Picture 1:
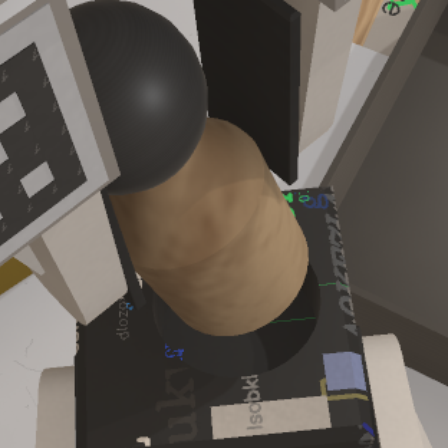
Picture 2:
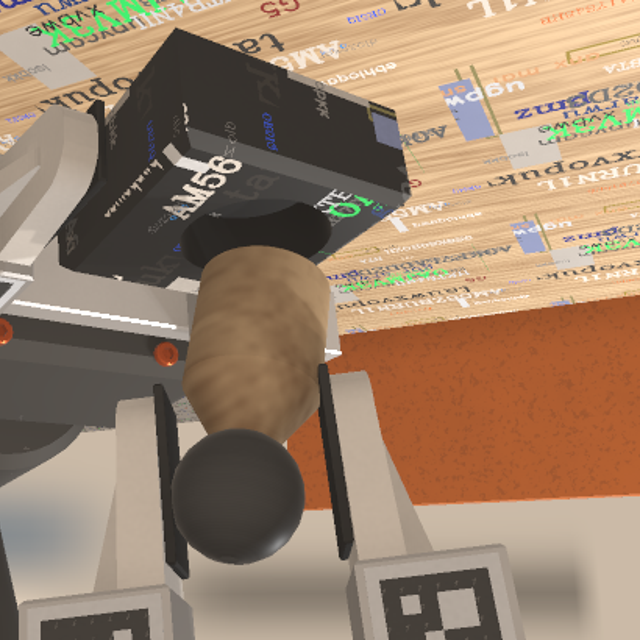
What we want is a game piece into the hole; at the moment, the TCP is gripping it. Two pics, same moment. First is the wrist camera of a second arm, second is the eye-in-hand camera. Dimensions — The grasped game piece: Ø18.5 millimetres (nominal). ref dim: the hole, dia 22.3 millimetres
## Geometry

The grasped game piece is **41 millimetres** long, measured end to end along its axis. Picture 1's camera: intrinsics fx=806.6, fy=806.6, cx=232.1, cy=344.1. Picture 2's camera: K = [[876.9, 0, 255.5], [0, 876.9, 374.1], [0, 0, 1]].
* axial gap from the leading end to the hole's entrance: 7 mm
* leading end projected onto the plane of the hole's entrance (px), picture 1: [239, 296]
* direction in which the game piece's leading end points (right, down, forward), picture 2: [0.11, -0.85, 0.52]
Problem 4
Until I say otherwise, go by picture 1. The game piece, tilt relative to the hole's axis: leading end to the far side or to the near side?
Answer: near side
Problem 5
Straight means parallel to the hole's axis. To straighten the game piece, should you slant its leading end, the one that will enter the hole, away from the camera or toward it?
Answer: away
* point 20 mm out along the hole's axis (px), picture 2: [272, 368]
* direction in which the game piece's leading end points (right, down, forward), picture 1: [0.34, 0.38, 0.86]
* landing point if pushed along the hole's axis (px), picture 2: [259, 239]
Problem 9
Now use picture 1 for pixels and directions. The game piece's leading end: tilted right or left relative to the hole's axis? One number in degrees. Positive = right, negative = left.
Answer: 17
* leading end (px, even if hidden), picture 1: [236, 269]
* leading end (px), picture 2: [265, 285]
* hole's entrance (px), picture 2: [256, 239]
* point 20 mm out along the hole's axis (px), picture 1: [228, 217]
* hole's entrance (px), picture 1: [236, 298]
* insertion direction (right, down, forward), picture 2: [-0.11, -0.93, 0.34]
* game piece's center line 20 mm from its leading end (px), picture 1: [171, 178]
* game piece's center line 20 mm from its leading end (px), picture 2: [249, 407]
